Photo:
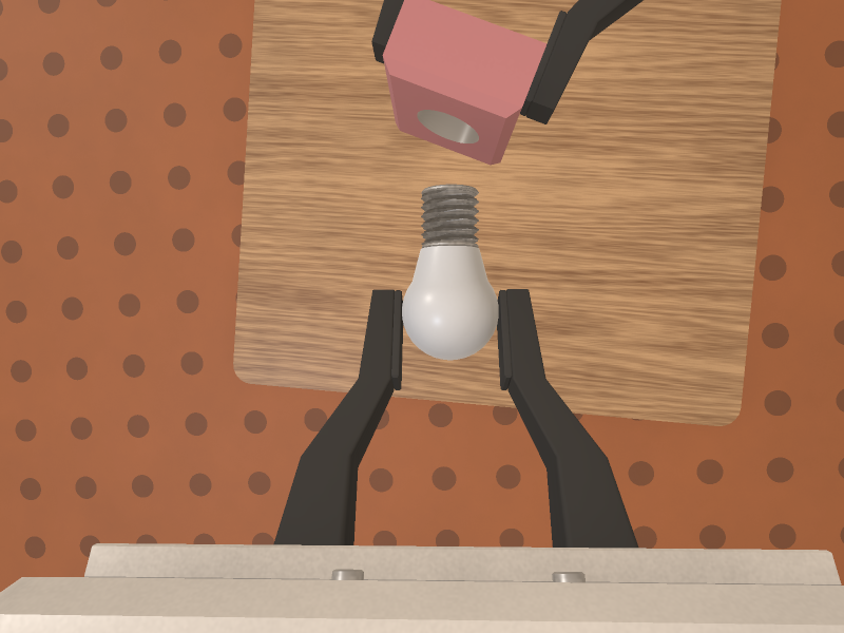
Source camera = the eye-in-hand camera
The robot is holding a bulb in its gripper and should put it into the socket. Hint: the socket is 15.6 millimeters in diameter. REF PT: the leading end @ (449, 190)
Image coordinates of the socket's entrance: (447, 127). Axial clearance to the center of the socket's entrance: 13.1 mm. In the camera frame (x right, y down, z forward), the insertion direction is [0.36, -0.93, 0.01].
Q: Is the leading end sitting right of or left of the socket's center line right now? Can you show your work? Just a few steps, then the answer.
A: Leading end at (449, 190), socket at (447, 127)
Gap along the axis ≈ 13.1 mm
Pushed straight in, it lands at (469, 139)
Its miss has a component of 24.8 px right
Scale that way ≈ 4.24 px/mm
Offset = 24.8 / 4.24 = 5.8 mm
=> right
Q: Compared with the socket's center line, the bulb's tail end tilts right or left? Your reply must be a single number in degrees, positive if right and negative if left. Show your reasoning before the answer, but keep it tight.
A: Leading end at (449, 190)
30 mm back along its center line: (450, 316)
If it were straight, that would be at (403, 307)
The difference has a component of 46.1 px right
At about 4.2 px/mm, that's 46.1 / 4.2 = 11.0 mm
Its tail end leans asin(11.0 / 30) = 22° that way, so its leading end points left
=> 22
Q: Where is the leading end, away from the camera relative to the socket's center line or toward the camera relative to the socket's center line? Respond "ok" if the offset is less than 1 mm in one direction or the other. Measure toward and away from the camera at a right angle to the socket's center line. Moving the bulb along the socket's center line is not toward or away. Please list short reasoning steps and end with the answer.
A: Leading end at (449, 190), socket at (447, 127)
Gap along the axis ≈ 13.1 mm
Pushed straight in, it lands at (469, 139)
Its miss has a component of 3.0 px away from the camera
Scale that way ≈ 1.47 px/mm
Offset = 3.0 / 1.47 = 2.0 mm
=> away
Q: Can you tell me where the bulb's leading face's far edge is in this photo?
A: (446, 196)
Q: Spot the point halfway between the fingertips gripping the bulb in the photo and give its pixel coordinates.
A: (450, 298)
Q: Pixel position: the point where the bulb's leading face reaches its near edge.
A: (453, 183)
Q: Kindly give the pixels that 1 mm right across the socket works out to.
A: 4.3
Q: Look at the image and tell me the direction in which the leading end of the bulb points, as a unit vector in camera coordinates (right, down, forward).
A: [0.00, -1.00, 0.00]
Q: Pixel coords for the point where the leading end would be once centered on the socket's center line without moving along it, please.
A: (427, 179)
